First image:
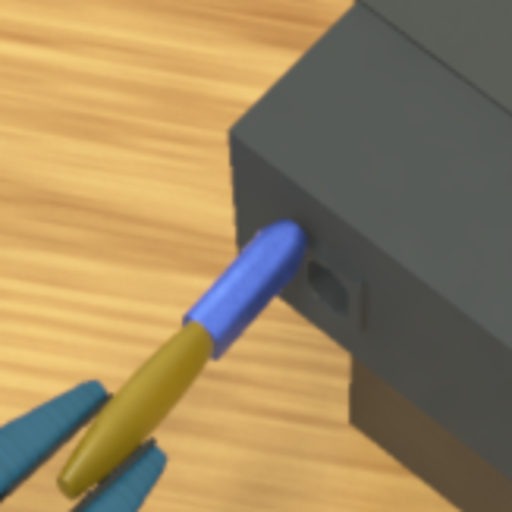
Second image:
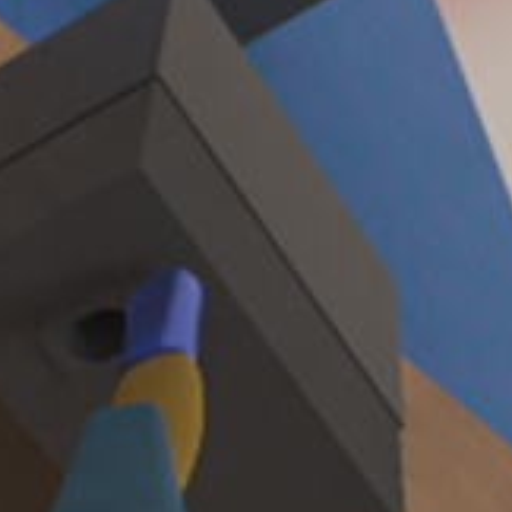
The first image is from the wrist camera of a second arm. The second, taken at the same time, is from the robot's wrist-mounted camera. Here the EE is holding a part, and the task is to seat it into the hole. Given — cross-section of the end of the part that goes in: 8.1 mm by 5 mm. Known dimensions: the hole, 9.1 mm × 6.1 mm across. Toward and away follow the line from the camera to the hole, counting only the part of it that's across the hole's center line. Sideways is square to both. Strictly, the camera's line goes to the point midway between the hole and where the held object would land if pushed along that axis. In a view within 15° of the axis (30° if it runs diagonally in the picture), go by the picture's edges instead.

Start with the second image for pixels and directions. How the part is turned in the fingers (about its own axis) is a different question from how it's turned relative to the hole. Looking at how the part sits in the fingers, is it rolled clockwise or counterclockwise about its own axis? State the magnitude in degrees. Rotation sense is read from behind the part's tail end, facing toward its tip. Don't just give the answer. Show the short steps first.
Across its tip, its midline runs from (145, 293) to (188, 273)
Square in the fingers, that would run from (142, 286) to (191, 280)
So it's rolled about 19° counterclockwise
Answer: 19° counterclockwise
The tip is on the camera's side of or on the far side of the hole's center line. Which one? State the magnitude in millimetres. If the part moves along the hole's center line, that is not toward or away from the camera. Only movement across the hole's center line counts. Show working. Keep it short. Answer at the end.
The second image: tip at (167, 283), hole at (100, 337)
The first image: tip at (294, 234), hole at (326, 288)
Let g be the gap along the axis, d the offset away from the second image's camera, and s the offset to the right in the second image
s ≈ 6.2 mm
In the second image it looks -7.1 mm out along the axis: 0.57 g + 0.82 d - 0.02 s = -7.1
In the first image it looks -1.7 mm out along the axis: 0.94 g + 0.14 d - 0.31 s = -1.7
Solving: g = 1.7 mm, d = -9.7 mm
Answer: 9.7 mm to the camera's side
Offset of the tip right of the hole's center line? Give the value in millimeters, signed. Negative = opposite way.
6.2
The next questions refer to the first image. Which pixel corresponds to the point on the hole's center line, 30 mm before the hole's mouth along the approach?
(144, 476)
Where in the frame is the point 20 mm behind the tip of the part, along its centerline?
(174, 367)
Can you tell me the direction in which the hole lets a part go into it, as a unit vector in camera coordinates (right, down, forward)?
[0.65, -0.71, 0.27]
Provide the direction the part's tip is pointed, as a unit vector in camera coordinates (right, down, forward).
[0.62, -0.74, 0.27]
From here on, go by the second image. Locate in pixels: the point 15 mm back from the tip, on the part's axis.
(157, 368)
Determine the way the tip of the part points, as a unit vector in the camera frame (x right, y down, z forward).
[0.08, -0.61, 0.79]
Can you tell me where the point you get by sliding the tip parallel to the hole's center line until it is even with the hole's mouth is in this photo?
(168, 274)
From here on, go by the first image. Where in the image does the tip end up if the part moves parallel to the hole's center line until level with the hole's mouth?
(304, 224)
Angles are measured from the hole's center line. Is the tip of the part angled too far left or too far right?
Too far left
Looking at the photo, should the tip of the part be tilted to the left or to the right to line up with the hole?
To the right.
